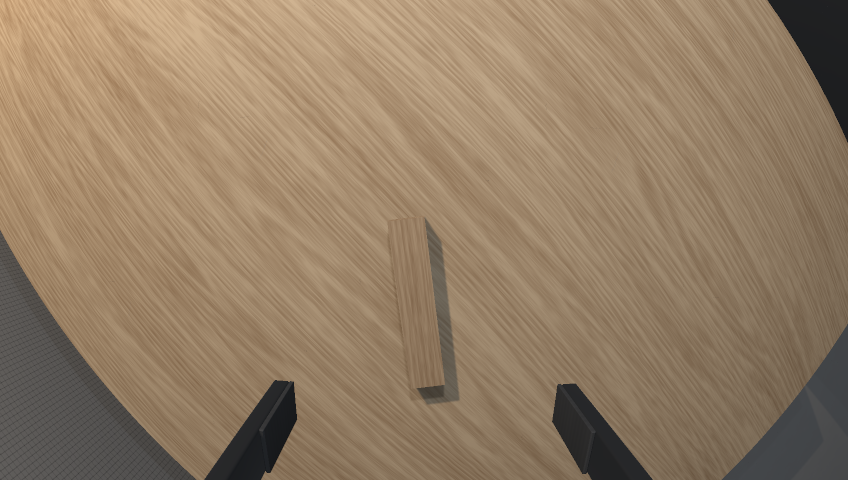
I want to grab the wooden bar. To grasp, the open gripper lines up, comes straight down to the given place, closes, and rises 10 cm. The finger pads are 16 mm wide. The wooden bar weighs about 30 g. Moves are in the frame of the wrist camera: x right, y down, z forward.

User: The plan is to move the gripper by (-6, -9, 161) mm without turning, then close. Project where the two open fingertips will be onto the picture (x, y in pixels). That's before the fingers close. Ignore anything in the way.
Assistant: (350, 308) and (482, 310)

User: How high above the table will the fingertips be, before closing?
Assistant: 8 mm

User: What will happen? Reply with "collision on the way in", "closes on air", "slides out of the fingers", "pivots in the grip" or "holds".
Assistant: holds
